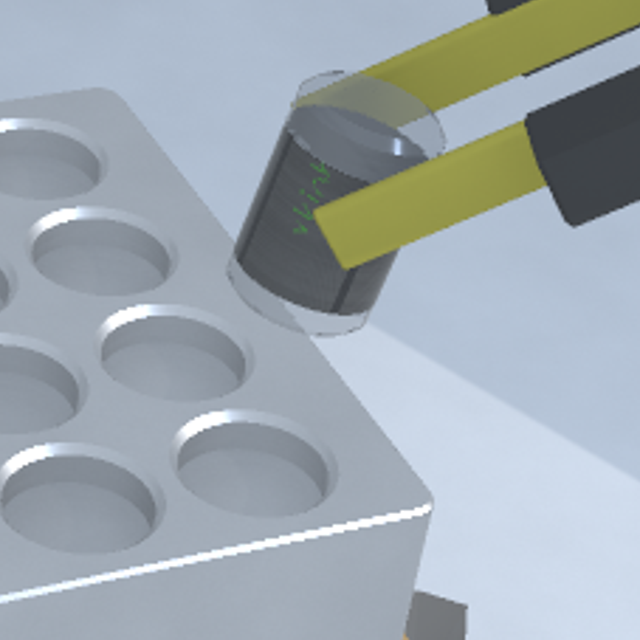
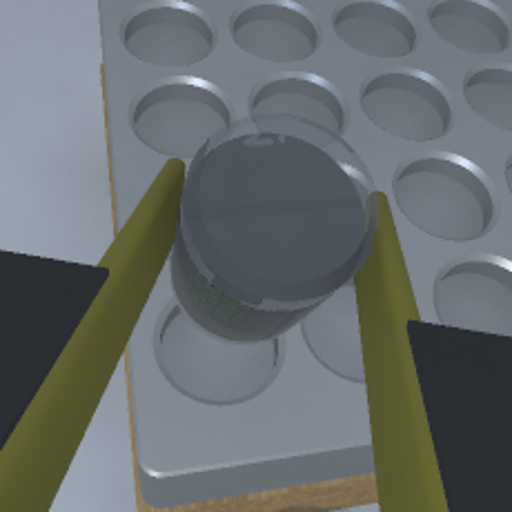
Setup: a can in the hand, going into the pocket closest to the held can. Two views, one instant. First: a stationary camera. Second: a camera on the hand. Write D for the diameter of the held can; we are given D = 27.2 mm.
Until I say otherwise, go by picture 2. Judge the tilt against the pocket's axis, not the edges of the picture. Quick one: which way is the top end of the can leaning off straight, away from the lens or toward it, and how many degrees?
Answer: Toward the lens, 13°

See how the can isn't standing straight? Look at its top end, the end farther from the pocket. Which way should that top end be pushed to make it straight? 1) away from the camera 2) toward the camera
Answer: 1

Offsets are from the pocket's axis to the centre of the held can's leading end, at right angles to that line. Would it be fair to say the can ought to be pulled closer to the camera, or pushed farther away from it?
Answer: pushed

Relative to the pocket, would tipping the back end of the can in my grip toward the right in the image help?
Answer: No

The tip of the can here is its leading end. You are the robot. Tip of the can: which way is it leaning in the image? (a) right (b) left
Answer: b
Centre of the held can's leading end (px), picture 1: (293, 300)
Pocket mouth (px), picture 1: (254, 462)
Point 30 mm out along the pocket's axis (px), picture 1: (277, 334)
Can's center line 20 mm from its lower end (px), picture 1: (333, 206)
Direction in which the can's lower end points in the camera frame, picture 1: [-0.29, 0.80, 0.53]
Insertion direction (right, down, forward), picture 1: [-0.07, 0.77, 0.63]
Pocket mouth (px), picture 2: (220, 339)
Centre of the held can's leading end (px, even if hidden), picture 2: (241, 275)
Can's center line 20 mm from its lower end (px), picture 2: (259, 243)
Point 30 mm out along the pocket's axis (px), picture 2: (232, 280)
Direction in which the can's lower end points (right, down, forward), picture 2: [-0.15, 0.33, 0.93]
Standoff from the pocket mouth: 36.7 mm
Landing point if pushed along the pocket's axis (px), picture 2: (224, 349)
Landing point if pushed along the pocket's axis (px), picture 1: (265, 458)

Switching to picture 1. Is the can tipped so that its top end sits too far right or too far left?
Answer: right

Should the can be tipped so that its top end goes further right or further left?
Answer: left
